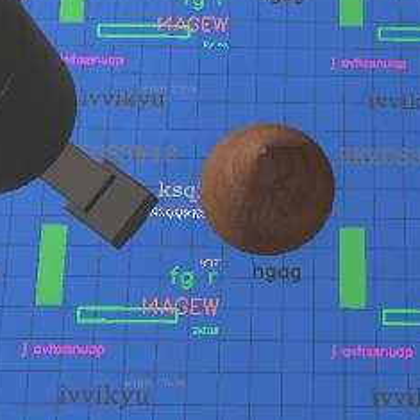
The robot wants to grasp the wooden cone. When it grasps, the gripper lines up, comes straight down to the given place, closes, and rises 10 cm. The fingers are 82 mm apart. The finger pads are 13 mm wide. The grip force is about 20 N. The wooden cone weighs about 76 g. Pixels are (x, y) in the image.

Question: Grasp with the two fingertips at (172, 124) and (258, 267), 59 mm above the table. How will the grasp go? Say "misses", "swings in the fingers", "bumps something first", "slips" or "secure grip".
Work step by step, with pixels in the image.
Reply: Way in: clear.
Between the pads: nothing. They close 11 mm to the side of it.
Answer: misses
